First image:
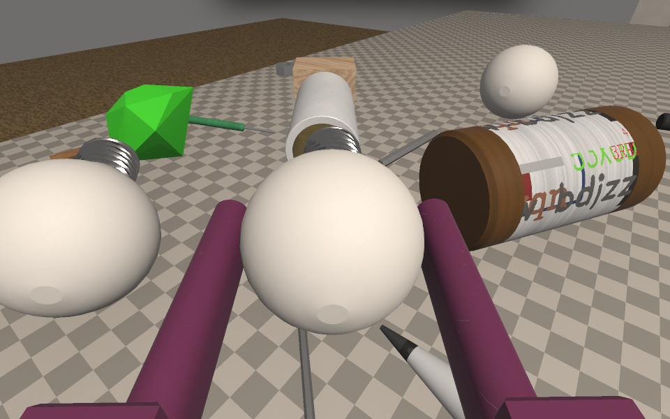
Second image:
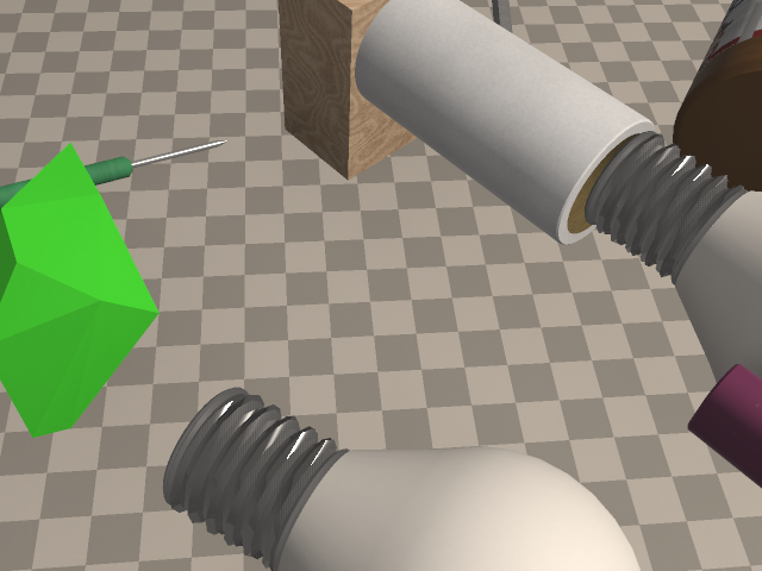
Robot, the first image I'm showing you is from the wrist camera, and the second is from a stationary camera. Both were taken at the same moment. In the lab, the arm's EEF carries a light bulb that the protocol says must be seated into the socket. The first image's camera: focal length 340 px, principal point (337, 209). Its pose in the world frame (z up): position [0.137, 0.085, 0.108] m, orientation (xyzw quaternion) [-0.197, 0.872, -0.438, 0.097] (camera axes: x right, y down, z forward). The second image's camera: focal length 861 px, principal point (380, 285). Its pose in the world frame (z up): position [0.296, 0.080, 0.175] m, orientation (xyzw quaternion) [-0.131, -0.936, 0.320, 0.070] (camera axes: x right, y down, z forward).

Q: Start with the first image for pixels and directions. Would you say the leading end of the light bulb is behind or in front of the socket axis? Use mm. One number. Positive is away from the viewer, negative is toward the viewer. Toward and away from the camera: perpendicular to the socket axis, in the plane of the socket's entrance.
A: -0.3
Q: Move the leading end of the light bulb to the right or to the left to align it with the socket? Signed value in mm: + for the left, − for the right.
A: 4.1
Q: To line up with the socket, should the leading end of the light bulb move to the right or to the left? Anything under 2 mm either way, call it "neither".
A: Left
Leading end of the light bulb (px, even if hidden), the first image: (332, 152)
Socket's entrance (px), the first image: (322, 152)
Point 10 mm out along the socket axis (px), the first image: (322, 163)
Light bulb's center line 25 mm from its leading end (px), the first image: (332, 181)
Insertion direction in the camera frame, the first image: [-0.01, -0.60, 0.80]
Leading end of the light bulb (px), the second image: (618, 176)
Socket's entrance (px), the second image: (606, 185)
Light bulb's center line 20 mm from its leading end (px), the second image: (691, 225)
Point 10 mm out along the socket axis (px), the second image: (642, 209)
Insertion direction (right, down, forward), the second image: [-0.68, -0.59, 0.43]
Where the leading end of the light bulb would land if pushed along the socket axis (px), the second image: (618, 176)
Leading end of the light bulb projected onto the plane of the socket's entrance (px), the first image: (332, 151)
